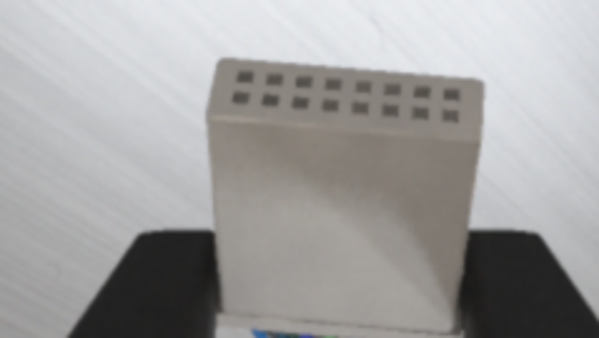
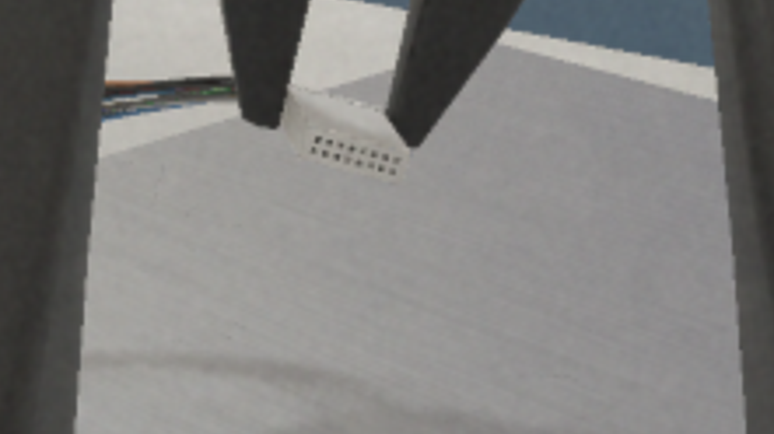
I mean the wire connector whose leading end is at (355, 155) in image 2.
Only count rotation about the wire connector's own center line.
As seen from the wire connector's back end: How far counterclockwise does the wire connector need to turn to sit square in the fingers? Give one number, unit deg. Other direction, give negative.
-6
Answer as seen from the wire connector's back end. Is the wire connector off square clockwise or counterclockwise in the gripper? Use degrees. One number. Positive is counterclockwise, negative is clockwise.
6
